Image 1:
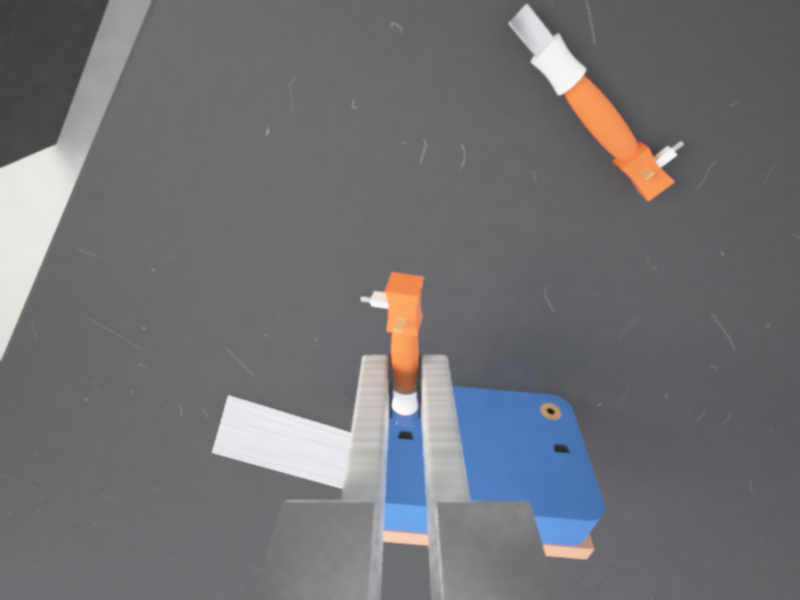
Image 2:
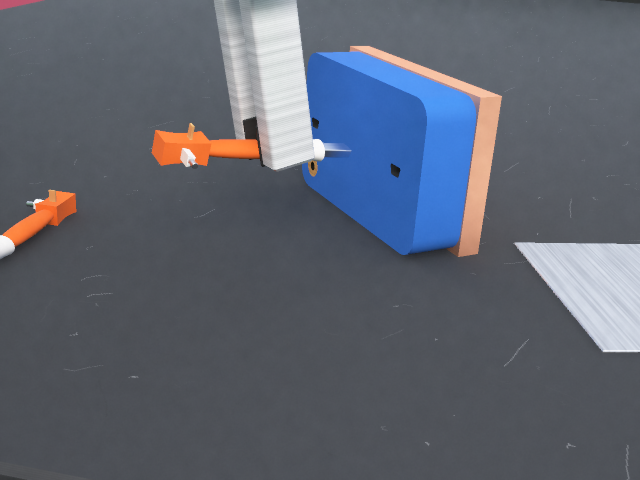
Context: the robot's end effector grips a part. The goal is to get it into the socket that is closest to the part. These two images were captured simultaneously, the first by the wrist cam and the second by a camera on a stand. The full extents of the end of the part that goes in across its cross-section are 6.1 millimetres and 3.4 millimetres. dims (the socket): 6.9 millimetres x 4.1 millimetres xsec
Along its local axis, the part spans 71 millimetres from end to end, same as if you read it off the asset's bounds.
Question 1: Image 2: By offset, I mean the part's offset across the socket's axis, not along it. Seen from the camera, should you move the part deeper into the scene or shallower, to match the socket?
Deeper
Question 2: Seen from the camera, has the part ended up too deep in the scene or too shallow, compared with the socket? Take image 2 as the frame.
Too shallow
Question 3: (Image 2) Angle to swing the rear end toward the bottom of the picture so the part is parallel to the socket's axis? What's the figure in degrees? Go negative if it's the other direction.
+5
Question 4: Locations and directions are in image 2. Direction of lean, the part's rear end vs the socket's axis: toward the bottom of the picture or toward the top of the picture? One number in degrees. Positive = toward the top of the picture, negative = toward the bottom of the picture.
+5
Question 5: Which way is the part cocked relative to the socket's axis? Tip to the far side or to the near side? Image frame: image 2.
Far side
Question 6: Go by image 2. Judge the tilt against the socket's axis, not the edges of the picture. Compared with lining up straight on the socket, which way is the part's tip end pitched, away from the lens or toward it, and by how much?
Away from the lens, 6°
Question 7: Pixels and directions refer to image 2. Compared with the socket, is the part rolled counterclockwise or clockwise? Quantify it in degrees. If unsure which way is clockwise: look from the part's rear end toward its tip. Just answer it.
10 deg clockwise
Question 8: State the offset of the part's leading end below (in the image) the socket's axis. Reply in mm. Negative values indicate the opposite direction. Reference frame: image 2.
-9.0
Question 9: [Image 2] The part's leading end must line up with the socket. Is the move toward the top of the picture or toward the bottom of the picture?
Down
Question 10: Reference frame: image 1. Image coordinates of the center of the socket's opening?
(405, 435)
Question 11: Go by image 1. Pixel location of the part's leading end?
(405, 422)
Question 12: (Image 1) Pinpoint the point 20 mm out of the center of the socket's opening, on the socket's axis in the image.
(409, 405)
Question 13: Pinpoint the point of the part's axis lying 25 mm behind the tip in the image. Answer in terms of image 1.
(405, 384)
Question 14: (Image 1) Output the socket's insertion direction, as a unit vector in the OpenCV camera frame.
[-0.06, 0.79, 0.60]
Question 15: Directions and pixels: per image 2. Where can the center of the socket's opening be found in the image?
(395, 170)
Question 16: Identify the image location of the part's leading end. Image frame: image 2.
(346, 150)
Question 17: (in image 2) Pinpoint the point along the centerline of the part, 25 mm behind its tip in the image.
(286, 149)
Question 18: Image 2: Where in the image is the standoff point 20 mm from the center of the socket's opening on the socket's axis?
(348, 175)
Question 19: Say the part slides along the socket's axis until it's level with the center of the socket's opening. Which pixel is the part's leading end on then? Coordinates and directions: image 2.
(399, 146)
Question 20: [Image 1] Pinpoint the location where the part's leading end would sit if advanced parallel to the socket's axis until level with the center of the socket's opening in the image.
(401, 455)
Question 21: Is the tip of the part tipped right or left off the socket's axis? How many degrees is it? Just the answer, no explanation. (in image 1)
3 deg right
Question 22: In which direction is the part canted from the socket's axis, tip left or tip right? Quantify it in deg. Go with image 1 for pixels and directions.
3 deg right
